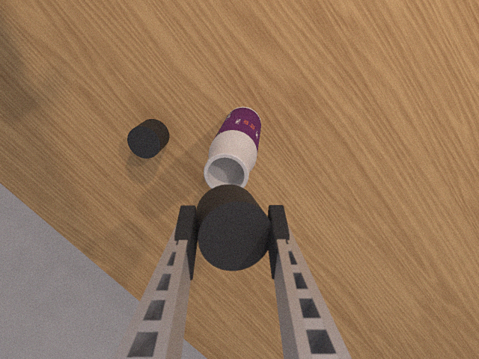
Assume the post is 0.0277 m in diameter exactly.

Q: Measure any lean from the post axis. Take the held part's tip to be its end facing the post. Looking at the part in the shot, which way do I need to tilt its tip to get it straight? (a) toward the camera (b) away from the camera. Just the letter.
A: a
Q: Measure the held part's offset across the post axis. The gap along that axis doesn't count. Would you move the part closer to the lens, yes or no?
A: Yes
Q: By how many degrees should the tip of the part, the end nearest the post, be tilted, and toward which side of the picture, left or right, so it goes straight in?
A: 12° to the right
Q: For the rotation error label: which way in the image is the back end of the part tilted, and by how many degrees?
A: Right, 12°
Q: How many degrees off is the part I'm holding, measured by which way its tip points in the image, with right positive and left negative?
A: -12°
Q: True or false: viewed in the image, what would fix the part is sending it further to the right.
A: False
